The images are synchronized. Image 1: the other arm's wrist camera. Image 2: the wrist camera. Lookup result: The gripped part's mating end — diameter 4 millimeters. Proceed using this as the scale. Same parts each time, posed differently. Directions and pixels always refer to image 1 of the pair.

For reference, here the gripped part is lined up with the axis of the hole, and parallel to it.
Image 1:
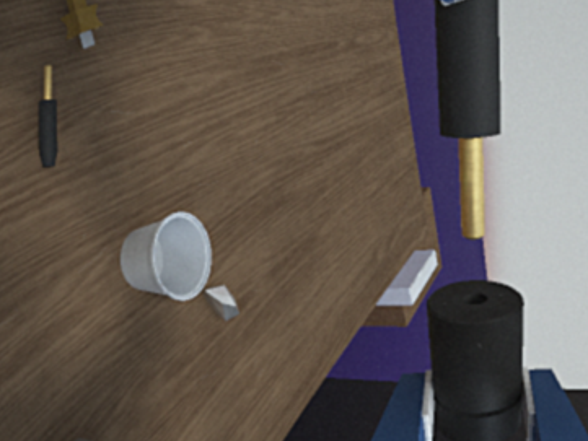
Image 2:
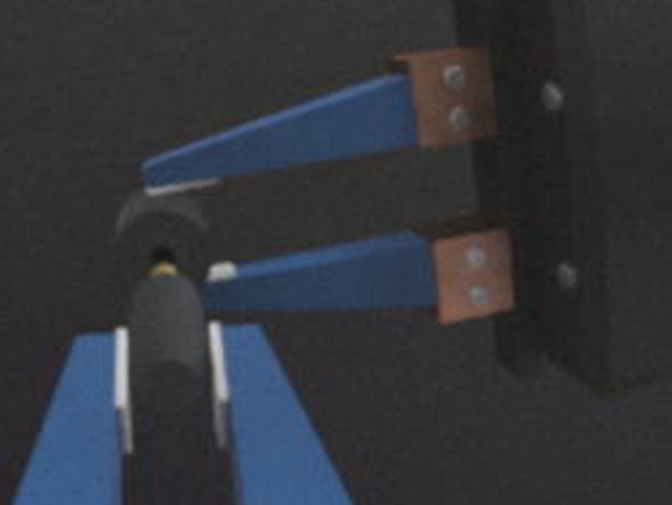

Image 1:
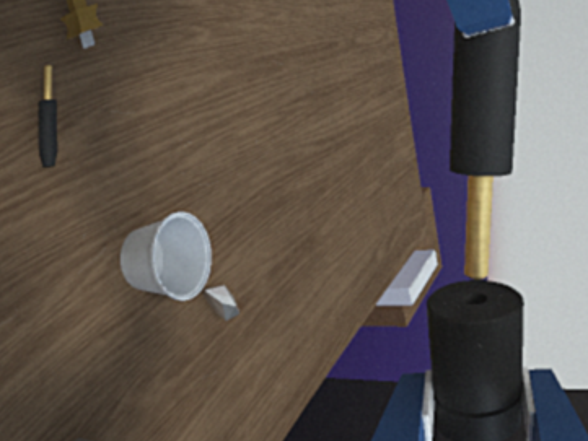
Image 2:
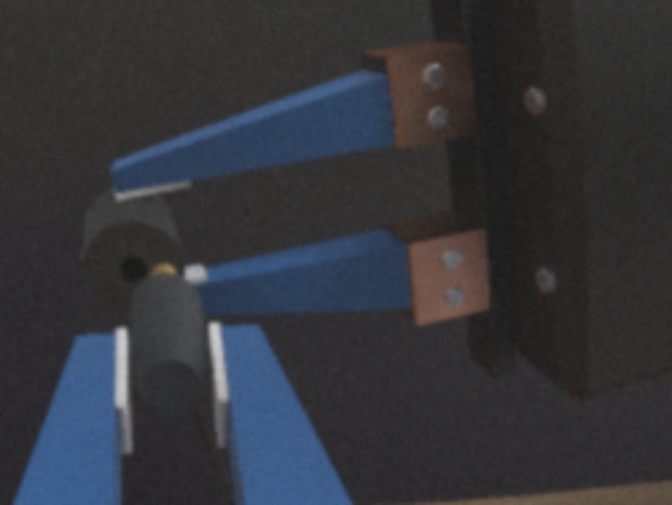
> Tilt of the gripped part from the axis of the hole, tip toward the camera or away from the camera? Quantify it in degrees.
Toward, 2.3°
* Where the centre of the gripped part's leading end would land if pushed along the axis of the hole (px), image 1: (477, 311)

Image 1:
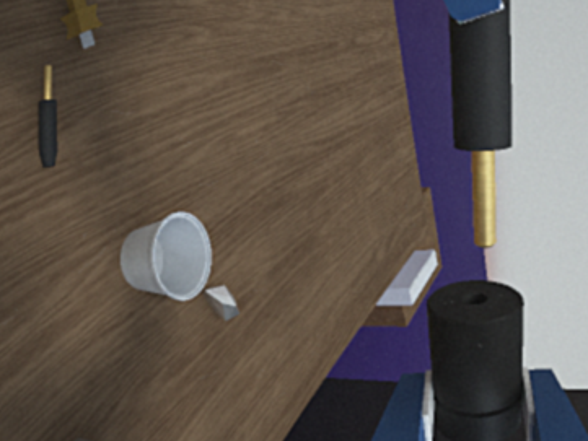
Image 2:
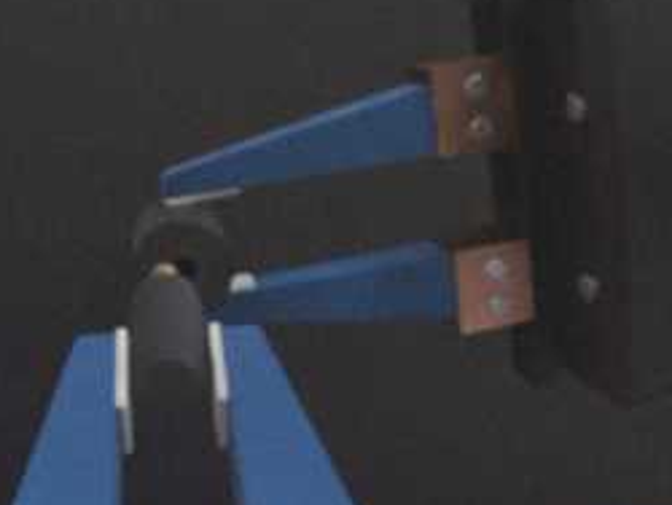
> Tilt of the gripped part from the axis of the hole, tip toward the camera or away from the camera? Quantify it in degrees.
Toward, 0.1°
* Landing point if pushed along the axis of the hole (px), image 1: (486, 291)

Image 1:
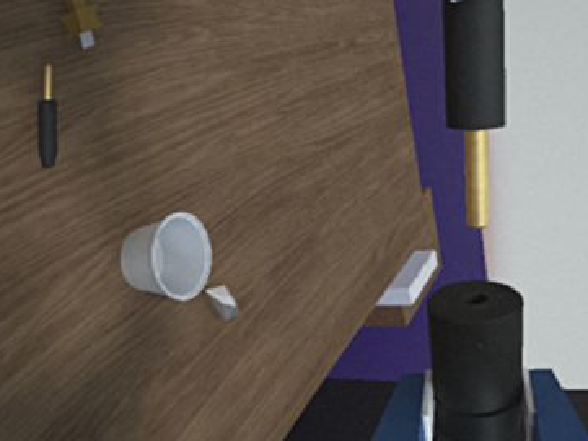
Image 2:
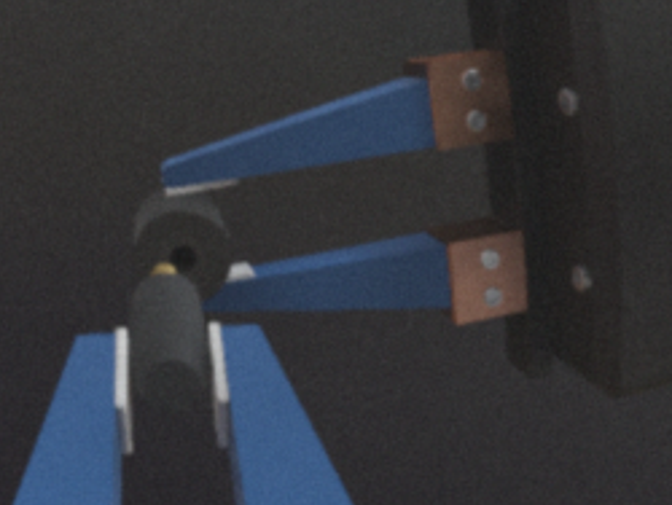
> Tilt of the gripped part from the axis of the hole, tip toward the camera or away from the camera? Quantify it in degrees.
0.0°
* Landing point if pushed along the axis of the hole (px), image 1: (479, 290)

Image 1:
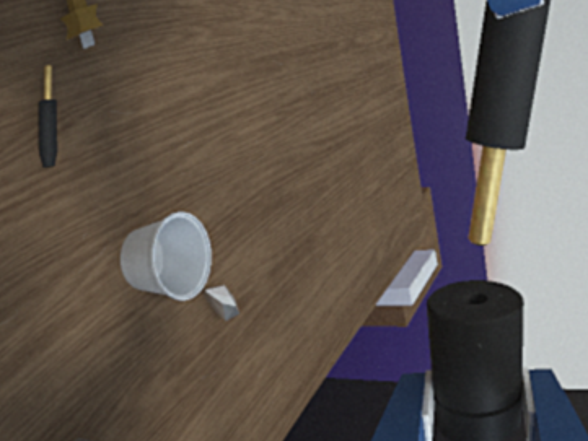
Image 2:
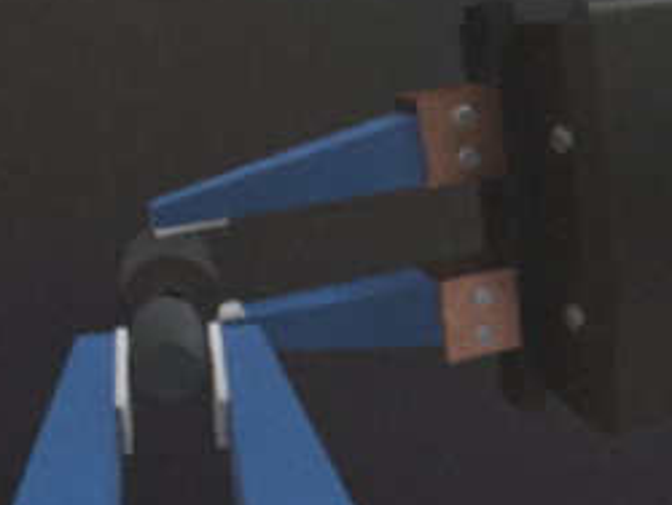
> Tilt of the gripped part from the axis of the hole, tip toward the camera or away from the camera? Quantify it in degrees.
Away, 1.5°
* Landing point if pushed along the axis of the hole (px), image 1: (480, 296)
